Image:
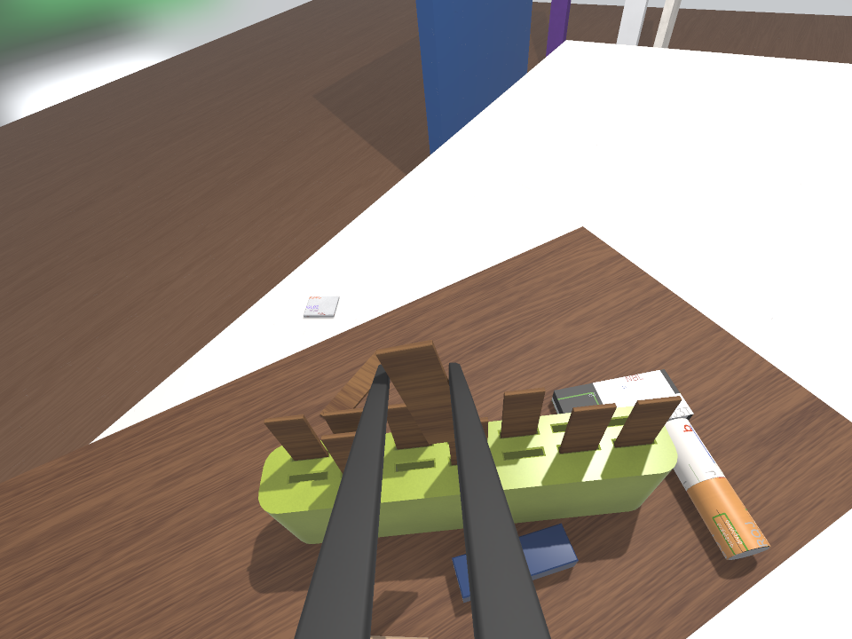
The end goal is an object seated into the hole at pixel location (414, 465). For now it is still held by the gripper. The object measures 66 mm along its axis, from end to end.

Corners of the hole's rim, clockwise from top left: [395, 463], [433, 459], [434, 466], [395, 470]
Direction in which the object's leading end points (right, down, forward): [0.26, 0.63, 0.73]
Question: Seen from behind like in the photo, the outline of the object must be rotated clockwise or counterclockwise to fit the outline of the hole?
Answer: counterclockwise
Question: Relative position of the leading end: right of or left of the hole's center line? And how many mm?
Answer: Right, 17.9 mm
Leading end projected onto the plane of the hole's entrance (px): [454, 474]
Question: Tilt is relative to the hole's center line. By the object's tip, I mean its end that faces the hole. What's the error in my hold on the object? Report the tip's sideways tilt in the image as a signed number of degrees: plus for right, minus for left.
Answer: 9°
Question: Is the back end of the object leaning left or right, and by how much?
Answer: Left, 9°
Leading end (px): [449, 439]
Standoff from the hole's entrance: 38.1 mm
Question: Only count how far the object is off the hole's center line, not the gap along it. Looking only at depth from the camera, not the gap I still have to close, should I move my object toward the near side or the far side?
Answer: Toward the far side.
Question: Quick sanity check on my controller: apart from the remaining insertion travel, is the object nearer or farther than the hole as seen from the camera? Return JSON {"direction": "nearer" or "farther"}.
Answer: {"direction": "nearer"}
